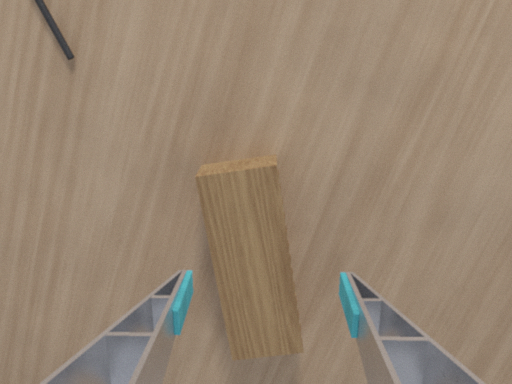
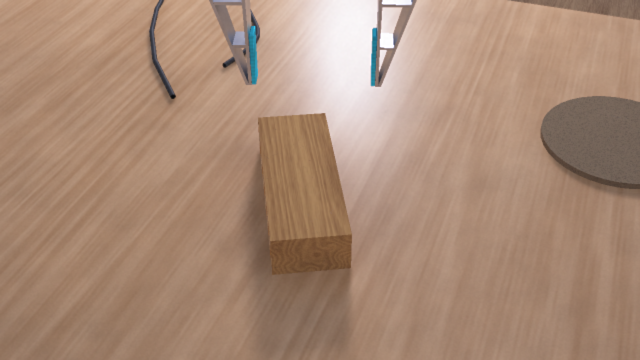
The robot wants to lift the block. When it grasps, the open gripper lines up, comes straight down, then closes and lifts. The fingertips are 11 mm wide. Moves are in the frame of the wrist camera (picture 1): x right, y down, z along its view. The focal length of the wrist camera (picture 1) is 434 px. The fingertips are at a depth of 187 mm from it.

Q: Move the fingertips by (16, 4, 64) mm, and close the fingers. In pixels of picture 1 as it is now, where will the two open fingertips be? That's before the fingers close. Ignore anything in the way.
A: (236, 265) and (345, 266)

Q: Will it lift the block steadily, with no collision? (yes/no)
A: no
